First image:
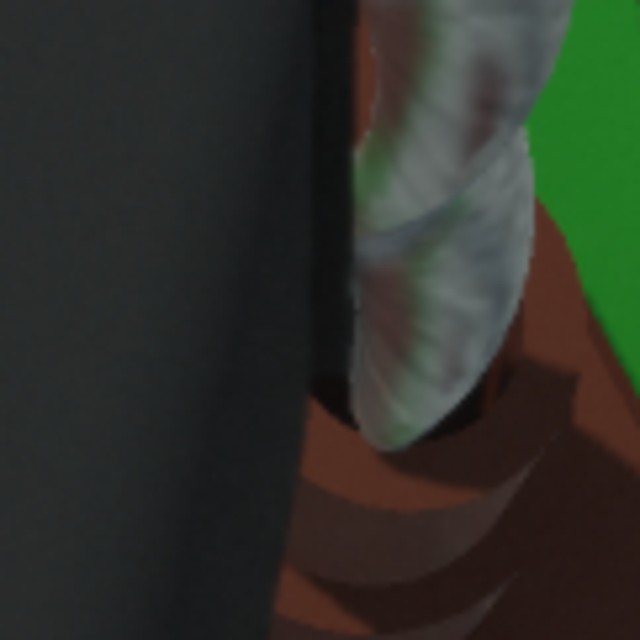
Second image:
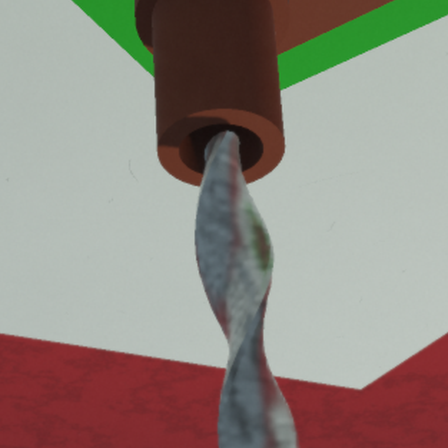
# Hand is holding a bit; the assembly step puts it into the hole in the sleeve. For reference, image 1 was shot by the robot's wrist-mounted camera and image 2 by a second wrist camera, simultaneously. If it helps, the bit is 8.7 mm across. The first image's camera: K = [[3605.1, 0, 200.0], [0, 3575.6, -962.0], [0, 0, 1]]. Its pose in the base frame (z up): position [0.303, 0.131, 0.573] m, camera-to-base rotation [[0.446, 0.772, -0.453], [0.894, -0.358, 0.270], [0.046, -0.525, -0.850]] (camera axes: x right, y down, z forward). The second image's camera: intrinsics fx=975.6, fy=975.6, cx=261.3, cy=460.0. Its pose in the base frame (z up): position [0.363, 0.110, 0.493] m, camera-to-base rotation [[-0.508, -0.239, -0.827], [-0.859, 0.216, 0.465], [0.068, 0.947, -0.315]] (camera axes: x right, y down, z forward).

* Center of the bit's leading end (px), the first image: (403, 344)
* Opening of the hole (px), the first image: (403, 315)
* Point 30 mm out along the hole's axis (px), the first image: (488, 116)
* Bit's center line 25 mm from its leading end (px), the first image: (433, 68)
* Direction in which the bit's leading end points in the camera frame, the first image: [0.00, 0.66, 0.75]
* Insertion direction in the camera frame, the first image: [-0.05, 0.53, 0.85]
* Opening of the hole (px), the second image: (221, 151)
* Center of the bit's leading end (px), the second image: (221, 150)
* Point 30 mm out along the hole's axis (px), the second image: (236, 391)
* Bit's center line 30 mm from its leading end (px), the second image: (254, 406)
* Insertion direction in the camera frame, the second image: [-0.07, -0.95, 0.31]
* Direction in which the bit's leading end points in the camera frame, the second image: [-0.12, -0.98, 0.15]
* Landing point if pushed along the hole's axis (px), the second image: (221, 144)
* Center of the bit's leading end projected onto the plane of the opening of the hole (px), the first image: (401, 349)
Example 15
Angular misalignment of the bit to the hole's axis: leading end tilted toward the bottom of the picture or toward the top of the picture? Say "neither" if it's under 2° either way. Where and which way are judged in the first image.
Down
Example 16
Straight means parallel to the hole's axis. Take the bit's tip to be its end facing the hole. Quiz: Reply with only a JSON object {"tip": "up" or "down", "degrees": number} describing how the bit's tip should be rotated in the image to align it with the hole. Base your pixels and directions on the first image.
{"tip": "up", "degrees": 9.6}
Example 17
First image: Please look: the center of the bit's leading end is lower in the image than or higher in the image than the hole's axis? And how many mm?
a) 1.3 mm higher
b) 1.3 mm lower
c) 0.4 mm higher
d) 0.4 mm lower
b
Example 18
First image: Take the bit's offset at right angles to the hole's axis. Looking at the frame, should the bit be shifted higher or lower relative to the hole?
Higher
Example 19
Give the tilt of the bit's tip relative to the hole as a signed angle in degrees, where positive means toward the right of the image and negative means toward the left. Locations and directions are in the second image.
-3.3°
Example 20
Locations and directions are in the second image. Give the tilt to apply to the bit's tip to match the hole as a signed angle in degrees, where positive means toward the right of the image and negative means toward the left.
+3.3°
